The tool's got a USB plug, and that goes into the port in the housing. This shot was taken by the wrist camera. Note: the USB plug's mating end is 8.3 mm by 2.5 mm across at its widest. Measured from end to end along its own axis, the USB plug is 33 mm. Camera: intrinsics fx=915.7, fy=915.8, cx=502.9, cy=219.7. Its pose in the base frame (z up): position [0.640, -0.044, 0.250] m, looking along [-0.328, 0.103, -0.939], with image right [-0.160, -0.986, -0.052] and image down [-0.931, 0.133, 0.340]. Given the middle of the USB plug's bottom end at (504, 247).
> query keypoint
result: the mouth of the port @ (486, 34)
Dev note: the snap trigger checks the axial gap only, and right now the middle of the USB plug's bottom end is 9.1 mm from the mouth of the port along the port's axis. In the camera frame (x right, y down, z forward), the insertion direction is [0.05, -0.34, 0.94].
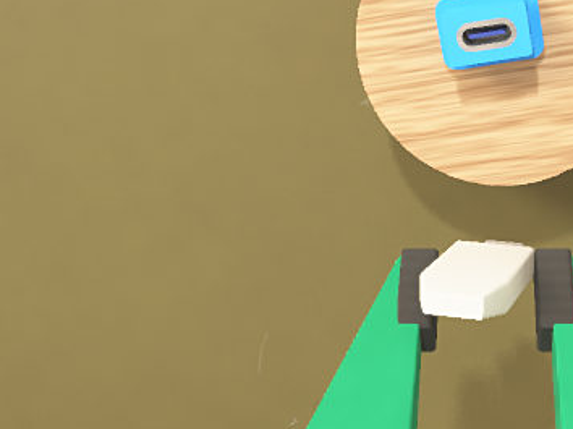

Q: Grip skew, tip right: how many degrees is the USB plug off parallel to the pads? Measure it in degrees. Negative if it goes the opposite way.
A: 15
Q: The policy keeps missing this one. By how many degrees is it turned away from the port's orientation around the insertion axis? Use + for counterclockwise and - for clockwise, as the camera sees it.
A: -10°
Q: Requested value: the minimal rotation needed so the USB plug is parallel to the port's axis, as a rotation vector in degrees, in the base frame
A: [11, -7, 0]
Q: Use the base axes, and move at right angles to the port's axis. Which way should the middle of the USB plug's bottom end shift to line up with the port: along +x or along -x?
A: +x
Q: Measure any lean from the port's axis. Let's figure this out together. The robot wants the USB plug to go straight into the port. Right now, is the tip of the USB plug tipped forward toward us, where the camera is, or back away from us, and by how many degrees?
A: Back away from us, 3 degrees.
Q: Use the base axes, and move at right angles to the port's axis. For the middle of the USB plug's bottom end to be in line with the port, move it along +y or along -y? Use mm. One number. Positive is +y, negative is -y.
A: -2.3
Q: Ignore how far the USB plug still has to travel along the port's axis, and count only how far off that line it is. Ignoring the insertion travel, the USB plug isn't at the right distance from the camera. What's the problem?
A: It's too far from the camera.
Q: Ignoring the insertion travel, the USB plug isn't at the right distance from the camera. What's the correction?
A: Bring it closer to the camera.
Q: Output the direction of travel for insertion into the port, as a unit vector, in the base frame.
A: [0.00, 0.00, -1.00]
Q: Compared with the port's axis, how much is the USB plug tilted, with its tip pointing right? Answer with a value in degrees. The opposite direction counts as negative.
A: 12
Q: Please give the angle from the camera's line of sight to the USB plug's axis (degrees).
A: 22
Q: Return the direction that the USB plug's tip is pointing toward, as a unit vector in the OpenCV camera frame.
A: [0.25, -0.24, 0.94]
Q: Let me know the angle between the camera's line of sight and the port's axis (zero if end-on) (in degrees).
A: 9
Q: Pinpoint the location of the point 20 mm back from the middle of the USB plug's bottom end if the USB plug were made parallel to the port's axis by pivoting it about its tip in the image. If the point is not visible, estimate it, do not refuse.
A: (498, 291)
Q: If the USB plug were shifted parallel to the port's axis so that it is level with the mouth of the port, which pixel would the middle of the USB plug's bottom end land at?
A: (507, 230)
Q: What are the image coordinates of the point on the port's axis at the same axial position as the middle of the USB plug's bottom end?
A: (482, 42)
